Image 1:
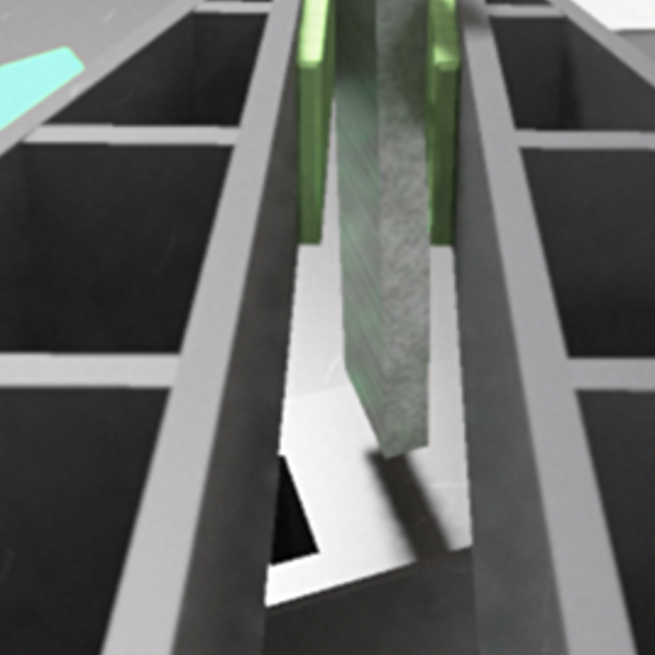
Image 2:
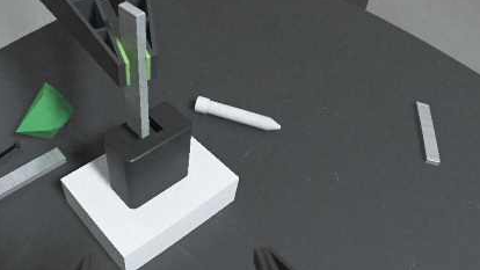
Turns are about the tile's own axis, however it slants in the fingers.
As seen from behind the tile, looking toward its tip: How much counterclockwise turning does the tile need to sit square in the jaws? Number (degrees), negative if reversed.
-19
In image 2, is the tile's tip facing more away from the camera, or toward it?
away
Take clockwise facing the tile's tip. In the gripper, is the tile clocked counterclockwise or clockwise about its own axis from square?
clockwise
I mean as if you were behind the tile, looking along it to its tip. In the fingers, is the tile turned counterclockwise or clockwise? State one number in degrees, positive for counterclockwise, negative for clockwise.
19
